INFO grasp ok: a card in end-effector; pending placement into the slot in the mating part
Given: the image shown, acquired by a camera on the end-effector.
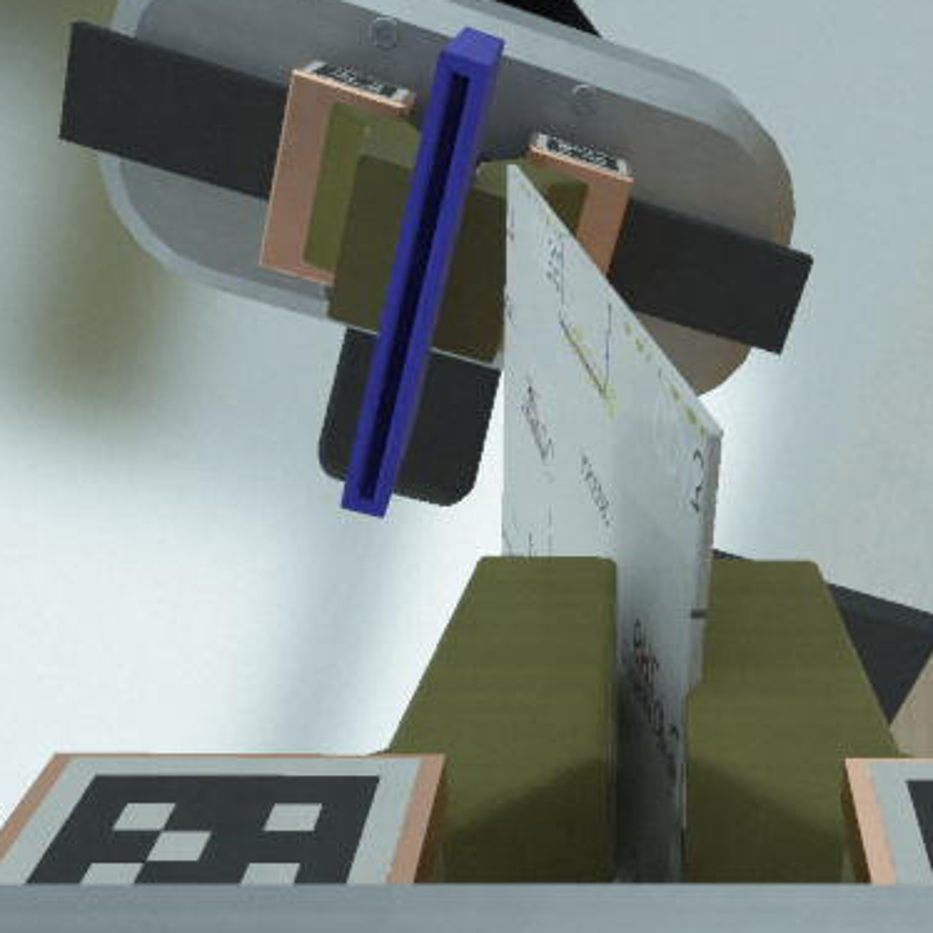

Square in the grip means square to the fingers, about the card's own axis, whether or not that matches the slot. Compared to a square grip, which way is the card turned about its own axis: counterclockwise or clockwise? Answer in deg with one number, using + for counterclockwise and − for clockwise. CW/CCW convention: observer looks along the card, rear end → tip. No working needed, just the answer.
-3

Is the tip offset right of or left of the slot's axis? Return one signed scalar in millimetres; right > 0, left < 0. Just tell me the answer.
14.1

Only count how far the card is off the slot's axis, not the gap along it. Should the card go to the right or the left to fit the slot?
It should go to the left.

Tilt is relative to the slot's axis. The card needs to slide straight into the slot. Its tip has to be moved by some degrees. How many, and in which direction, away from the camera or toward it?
3 degrees, toward the camera.

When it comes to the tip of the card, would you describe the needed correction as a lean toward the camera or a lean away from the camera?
Toward

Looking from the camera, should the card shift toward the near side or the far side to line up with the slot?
Near side

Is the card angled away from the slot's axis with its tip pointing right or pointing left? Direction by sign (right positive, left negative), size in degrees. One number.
-9

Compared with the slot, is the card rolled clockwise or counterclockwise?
Counterclockwise

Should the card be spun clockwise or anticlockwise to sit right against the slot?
clockwise

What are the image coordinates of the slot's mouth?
[410, 302]

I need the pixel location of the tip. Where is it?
[507, 413]

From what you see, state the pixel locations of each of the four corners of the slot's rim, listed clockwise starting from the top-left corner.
[452, 74], [469, 80], [373, 500], [357, 496]

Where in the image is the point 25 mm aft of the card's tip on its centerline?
[537, 493]

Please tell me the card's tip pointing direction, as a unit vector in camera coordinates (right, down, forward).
[-0.26, -0.45, 0.86]

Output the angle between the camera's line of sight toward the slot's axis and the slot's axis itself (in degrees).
16

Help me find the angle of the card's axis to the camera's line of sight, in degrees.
19

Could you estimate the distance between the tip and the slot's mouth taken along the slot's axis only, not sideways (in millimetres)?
22.0

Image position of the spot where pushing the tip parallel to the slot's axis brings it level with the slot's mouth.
[514, 357]

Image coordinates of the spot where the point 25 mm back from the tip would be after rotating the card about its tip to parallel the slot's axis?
[495, 496]
